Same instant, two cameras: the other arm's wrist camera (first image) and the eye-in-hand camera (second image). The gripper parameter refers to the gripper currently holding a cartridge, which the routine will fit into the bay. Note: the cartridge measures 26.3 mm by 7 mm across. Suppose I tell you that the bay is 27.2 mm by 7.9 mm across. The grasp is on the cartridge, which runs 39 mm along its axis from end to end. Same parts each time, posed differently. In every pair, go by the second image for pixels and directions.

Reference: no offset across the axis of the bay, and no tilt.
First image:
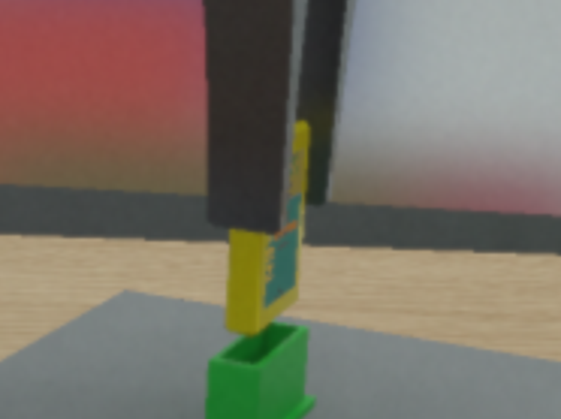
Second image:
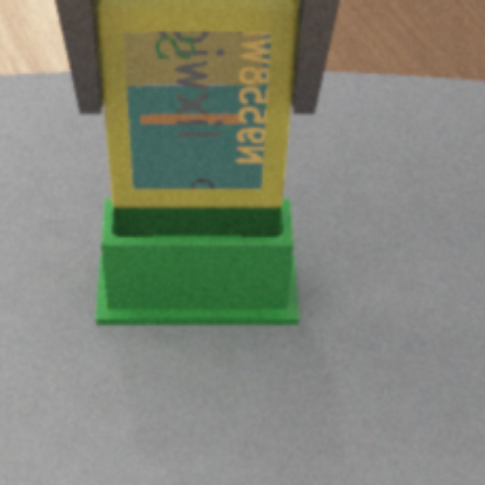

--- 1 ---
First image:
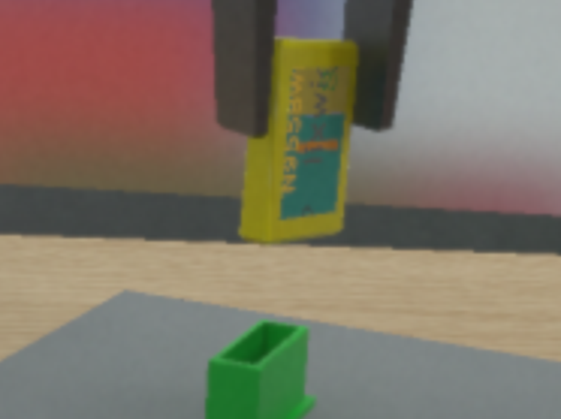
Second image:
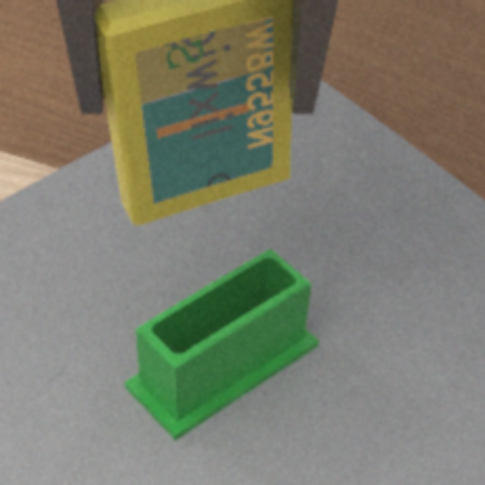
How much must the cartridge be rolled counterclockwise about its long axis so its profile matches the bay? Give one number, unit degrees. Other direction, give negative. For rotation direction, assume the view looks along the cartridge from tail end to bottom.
17.4
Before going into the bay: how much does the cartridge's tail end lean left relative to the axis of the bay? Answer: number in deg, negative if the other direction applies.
2.9
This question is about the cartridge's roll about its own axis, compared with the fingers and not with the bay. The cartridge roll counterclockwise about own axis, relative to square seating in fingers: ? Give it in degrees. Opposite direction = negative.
21.5
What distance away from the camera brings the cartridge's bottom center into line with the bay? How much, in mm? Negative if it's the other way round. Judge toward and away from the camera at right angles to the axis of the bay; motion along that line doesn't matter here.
-3.8
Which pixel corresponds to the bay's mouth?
x=225, y=303
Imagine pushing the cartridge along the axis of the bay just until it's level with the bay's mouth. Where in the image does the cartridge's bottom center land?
x=205, y=286

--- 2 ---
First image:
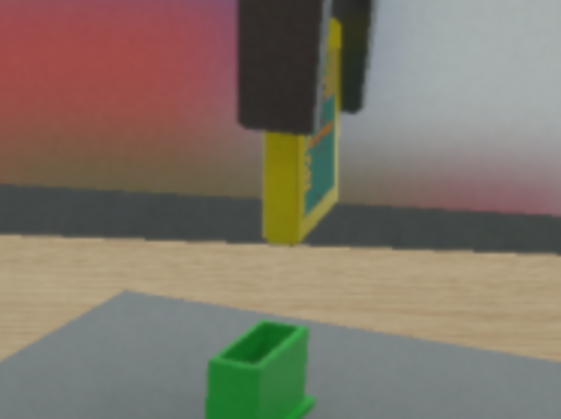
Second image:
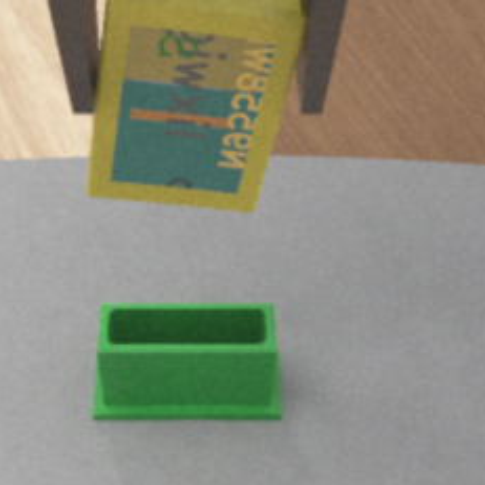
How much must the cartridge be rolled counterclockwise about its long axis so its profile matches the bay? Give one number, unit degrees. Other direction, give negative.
0.0
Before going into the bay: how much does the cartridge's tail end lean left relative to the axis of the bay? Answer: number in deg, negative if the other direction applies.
-8.5
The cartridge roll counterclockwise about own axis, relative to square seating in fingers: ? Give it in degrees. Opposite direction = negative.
-0.1
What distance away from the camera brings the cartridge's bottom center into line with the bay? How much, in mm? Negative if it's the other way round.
-6.4
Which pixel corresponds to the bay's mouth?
x=186, y=325
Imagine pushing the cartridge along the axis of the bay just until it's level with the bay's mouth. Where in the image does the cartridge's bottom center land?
x=173, y=297
